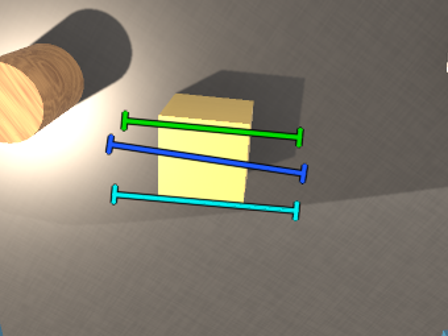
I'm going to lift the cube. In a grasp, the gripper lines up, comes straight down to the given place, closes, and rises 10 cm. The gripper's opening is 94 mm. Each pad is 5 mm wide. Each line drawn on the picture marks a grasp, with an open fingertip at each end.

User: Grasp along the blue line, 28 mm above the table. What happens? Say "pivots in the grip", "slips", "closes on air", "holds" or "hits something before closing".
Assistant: holds
